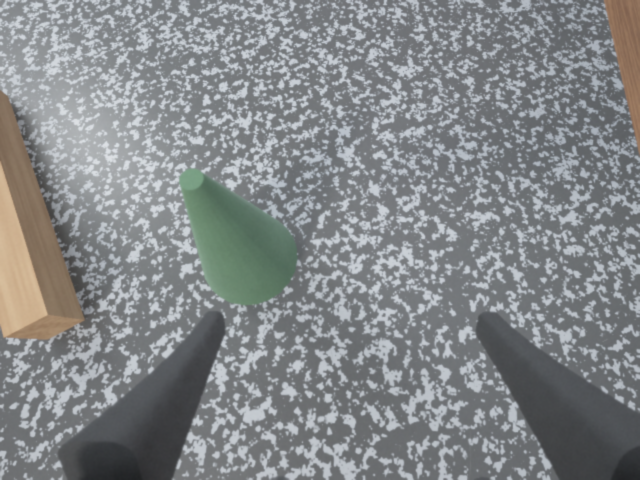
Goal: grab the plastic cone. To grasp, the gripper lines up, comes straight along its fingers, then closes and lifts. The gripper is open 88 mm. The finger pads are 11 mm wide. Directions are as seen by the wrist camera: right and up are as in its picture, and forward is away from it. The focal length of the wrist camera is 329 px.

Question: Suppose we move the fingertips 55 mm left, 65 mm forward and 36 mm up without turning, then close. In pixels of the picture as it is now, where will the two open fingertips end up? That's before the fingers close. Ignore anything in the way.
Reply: (159, 227) and (319, 227)

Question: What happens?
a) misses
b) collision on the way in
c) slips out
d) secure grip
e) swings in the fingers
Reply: d

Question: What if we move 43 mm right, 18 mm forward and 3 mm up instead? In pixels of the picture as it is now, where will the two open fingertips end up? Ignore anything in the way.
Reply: (343, 305) and (561, 305)

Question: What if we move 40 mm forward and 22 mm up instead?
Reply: (249, 254) and (436, 254)

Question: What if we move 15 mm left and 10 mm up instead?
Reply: (183, 294) and (434, 294)
